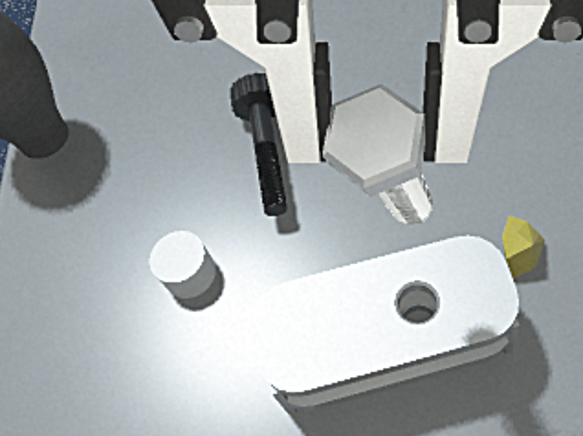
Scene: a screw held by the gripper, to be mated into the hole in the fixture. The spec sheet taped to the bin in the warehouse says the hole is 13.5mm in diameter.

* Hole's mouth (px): (417, 302)
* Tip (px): (411, 204)
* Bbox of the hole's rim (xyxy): [397, 283, 437, 321]
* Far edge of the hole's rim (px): (415, 283)
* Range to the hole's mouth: 25.2 cm
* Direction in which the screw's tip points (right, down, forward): [0.17, 0.32, 0.93]
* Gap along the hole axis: 59.3 mm
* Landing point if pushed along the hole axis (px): (417, 283)
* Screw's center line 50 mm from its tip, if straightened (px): (402, 98)
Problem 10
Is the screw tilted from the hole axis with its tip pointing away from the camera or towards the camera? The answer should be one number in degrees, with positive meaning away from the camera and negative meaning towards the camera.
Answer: 14
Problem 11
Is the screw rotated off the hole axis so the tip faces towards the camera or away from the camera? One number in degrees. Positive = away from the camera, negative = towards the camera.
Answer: 14
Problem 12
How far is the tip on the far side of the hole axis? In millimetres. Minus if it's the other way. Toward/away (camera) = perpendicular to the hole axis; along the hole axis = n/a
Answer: 6.9
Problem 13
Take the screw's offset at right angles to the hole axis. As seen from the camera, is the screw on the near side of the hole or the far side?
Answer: far
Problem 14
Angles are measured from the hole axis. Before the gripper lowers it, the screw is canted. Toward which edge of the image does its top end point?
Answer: Left
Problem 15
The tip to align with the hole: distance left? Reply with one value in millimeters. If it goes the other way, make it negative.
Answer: 0.7
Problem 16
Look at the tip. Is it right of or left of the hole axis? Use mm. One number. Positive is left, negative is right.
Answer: -0.7
